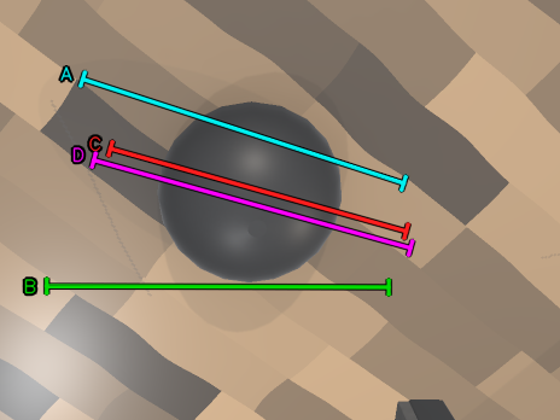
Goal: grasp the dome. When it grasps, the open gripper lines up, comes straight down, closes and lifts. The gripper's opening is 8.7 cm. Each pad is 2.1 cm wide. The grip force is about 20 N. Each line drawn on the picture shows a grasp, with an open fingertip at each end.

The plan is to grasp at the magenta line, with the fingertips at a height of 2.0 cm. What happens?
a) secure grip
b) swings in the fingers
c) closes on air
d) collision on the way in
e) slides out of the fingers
e
